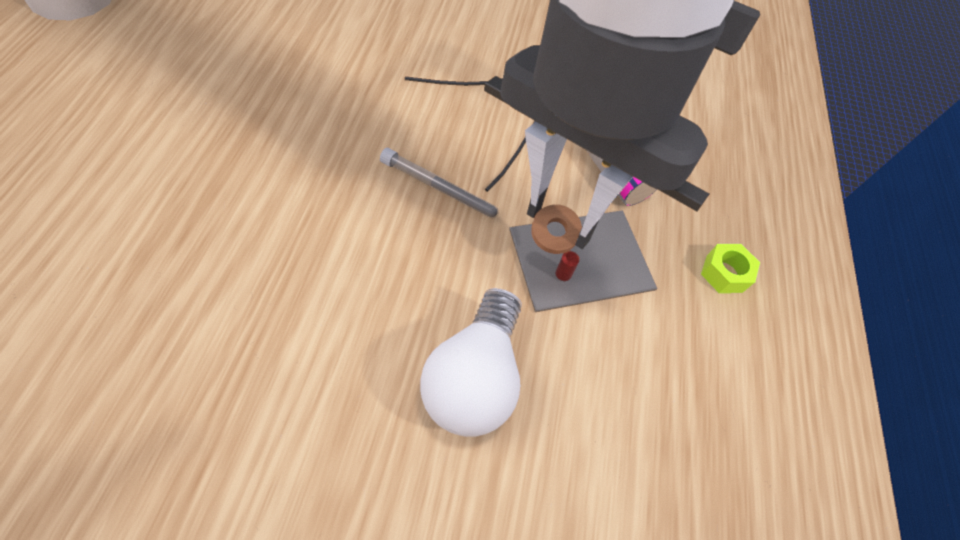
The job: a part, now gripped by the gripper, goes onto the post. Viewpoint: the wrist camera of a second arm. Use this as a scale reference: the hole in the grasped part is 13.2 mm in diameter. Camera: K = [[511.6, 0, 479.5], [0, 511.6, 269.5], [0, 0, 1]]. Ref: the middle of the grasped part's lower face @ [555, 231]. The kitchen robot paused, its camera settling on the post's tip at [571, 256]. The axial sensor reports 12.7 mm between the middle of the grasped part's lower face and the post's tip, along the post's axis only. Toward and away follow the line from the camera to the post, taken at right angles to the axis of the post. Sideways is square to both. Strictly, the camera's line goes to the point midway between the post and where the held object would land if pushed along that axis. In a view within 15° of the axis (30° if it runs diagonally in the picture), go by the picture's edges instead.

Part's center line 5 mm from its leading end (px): [556, 228]
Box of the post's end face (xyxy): [565, 251, 577, 261]
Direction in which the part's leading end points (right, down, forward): [-0.04, 0.30, 0.95]
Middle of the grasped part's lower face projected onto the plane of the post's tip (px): [551, 241]

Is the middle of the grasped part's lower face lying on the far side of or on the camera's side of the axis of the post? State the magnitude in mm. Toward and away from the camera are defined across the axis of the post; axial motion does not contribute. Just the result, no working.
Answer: 5 mm to the far side

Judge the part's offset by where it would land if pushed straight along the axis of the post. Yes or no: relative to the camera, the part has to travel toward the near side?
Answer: Yes

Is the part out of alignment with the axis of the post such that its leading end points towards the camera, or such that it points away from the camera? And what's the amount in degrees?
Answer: 12° away

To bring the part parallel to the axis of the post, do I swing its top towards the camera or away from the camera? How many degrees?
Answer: 12° away
